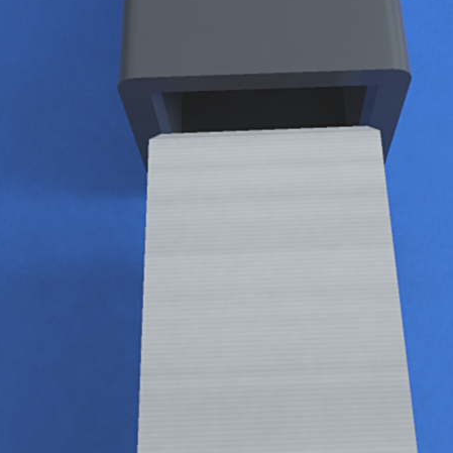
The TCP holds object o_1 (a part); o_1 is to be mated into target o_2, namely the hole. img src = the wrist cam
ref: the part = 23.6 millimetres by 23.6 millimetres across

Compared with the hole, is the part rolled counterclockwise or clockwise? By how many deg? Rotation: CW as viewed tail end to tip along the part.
counterclockwise, 1°
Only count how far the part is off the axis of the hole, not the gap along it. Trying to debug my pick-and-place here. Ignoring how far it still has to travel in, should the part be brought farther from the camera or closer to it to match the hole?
Farther
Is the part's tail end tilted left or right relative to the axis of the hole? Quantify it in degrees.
0°
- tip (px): (265, 170)
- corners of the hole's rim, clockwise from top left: (160, 96), (369, 89), (350, 171), (180, 177)
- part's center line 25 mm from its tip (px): (274, 399)
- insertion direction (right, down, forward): [-0.03, -0.88, 0.48]
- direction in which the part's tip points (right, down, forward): [-0.03, -0.88, 0.48]
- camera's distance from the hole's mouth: 10.2 cm
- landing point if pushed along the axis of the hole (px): (263, 114)
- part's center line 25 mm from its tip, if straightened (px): (274, 399)
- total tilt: 0°
